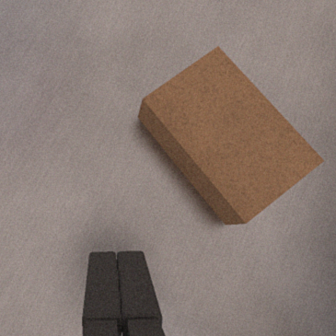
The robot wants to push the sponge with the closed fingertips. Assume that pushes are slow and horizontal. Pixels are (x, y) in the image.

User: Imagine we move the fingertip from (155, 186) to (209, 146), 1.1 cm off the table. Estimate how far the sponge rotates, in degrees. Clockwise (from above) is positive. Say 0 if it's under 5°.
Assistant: 0
